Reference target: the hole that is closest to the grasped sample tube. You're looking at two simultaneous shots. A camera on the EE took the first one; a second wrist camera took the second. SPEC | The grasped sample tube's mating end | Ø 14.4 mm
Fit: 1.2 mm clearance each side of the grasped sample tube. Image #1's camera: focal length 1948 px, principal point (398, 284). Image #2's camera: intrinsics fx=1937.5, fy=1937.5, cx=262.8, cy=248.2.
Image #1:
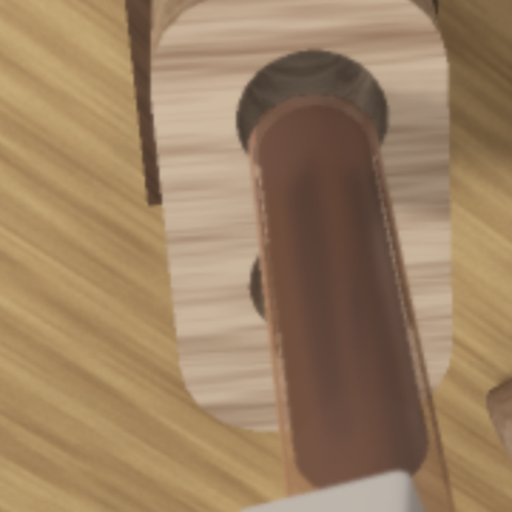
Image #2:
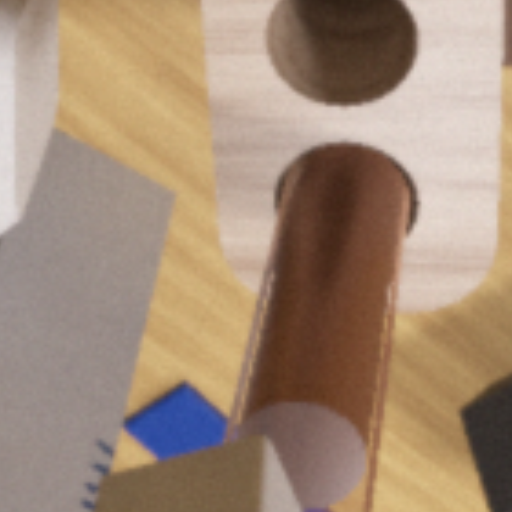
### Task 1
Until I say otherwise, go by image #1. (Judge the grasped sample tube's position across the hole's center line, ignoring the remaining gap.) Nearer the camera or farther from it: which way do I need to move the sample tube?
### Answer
Nearer the camera.
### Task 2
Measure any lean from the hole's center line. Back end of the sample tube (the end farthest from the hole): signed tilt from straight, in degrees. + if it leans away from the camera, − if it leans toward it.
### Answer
5°
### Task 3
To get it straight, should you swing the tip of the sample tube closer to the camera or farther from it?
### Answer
farther
